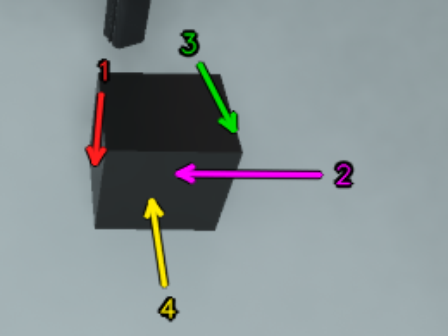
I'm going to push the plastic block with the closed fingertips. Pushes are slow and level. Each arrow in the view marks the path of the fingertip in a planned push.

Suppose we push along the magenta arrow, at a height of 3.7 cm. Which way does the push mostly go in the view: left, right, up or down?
left

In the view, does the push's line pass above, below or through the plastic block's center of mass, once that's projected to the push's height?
Below it

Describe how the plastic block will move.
It slides, and turns clockwise by about 35° (seen from above).
